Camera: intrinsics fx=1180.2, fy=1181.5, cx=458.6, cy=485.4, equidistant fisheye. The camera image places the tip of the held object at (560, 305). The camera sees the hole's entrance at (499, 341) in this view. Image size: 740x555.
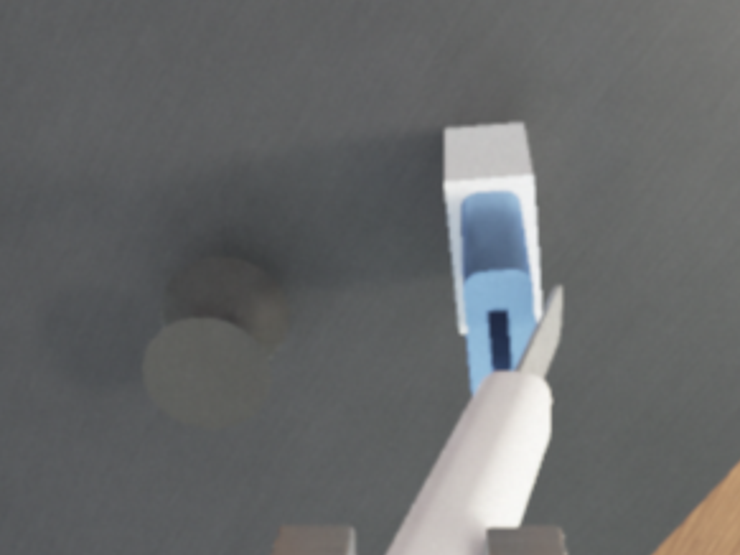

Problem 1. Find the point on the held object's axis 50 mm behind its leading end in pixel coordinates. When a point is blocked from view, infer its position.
(530, 373)

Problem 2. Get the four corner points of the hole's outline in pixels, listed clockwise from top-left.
(486, 310), (508, 308), (513, 370), (491, 372)

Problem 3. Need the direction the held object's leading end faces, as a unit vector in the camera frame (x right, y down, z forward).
[0.19, -0.40, 0.89]

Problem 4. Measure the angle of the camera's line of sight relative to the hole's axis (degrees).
31°

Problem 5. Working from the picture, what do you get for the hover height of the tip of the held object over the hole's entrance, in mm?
1.2 mm

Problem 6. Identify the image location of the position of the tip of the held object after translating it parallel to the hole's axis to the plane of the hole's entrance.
(559, 302)

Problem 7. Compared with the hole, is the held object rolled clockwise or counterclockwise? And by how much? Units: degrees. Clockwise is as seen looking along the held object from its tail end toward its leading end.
clockwise, 4°

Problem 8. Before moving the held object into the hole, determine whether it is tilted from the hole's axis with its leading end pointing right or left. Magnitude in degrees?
right, 10°

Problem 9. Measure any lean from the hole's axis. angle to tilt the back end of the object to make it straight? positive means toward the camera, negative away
-15°

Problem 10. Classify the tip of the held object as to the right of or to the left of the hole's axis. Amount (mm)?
right, 14.9 mm

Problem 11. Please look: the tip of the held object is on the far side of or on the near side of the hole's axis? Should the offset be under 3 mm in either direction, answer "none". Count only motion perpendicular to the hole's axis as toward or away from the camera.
near side

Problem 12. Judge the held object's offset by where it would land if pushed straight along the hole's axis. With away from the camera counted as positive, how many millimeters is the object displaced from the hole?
-8.2 mm
